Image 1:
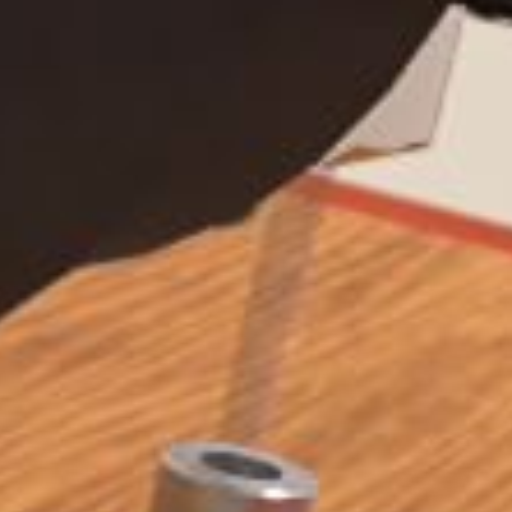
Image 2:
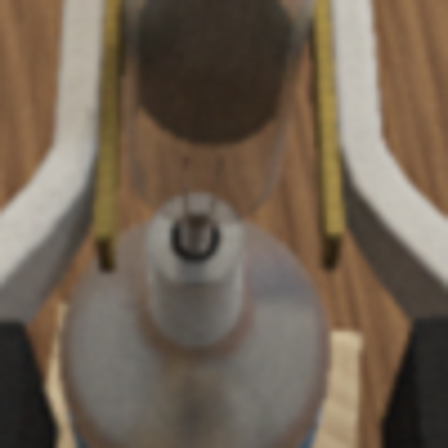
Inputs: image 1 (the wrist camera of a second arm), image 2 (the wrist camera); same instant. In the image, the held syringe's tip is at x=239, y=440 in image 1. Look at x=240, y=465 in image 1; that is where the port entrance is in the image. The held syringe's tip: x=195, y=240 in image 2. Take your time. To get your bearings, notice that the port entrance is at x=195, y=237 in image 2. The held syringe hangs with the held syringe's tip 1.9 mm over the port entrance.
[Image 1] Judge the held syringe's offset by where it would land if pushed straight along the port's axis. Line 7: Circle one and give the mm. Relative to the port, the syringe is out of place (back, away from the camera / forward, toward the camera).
Forward, toward the camera, 1.0 mm
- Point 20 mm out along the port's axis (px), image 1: x=303, y=178
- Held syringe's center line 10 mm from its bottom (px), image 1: x=274, y=298
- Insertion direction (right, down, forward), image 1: [-0.19, 0.96, 0.20]
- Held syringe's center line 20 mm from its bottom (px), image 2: x=202, y=163
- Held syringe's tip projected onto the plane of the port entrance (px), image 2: x=195, y=247
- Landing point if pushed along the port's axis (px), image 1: x=233, y=468

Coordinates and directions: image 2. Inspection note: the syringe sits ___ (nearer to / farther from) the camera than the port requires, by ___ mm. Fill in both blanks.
Nearer to, 1.1 mm

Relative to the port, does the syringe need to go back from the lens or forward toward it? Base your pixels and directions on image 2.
Back from the lens, 1.1 mm.
